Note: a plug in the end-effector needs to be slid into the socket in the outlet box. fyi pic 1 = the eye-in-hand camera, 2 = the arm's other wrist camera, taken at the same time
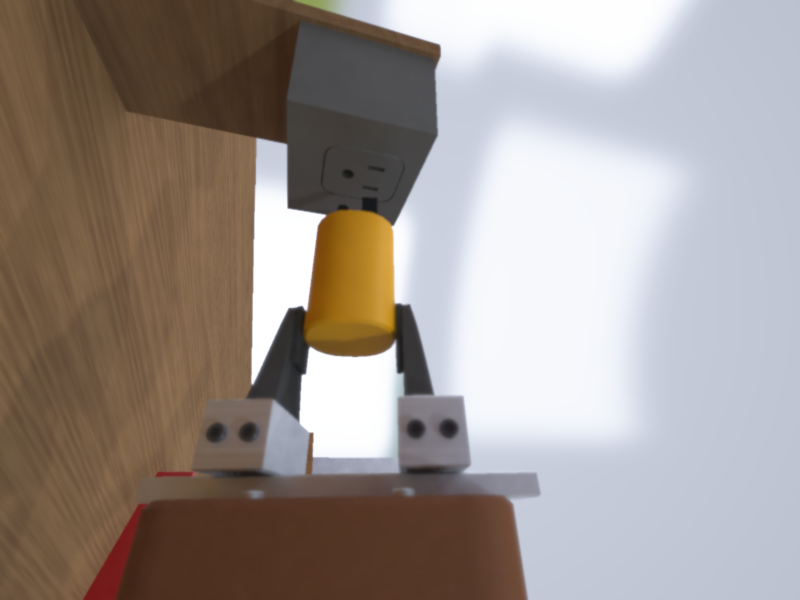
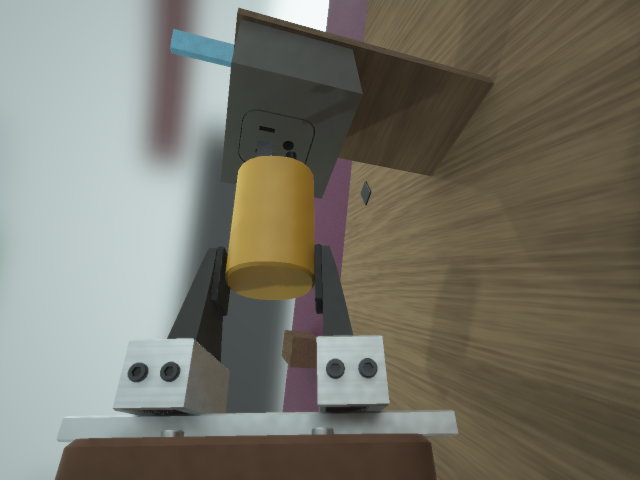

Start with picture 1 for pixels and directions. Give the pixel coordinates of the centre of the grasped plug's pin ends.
(357, 208)

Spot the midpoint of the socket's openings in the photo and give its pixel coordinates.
(361, 176)

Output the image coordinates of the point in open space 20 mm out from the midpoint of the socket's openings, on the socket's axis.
(359, 216)

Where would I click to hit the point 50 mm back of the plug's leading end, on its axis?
(351, 312)

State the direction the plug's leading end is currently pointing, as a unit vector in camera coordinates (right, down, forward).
[-0.01, -0.86, 0.51]

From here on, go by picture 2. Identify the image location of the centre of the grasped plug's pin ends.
(277, 153)

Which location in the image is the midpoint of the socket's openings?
(275, 143)

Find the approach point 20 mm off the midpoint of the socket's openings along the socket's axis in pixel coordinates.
(274, 171)

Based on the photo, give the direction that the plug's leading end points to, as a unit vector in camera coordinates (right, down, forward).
[-0.01, -0.86, 0.51]

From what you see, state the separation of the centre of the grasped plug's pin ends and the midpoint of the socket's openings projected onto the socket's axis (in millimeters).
13 mm

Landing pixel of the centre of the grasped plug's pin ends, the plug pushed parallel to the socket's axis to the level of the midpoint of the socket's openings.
(278, 135)

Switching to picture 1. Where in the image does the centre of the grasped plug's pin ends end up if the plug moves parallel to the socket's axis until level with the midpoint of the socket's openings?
(358, 183)

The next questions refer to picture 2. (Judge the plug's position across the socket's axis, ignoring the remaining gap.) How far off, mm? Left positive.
-1 mm

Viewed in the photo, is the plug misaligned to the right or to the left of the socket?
Right

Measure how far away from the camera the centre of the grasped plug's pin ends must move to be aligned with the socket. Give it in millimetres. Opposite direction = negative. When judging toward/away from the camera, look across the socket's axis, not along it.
4

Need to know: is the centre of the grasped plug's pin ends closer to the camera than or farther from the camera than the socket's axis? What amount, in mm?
Closer, 4 mm

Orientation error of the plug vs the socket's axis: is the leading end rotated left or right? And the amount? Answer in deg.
0 degrees

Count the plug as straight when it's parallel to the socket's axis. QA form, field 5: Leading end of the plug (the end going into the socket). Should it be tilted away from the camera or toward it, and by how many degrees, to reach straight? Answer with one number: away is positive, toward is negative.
8°

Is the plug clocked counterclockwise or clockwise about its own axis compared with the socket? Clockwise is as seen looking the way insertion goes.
Counterclockwise

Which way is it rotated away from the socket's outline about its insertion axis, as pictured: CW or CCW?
CCW

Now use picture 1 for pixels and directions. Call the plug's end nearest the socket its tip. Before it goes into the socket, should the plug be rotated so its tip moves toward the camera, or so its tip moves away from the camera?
It should be rotated so its tip moves toward the camera.

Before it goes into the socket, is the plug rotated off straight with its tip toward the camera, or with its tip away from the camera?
It's rotated with its tip away from the camera.

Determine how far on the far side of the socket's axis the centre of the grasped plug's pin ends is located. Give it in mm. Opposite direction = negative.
4

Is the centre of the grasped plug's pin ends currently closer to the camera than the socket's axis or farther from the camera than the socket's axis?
Farther
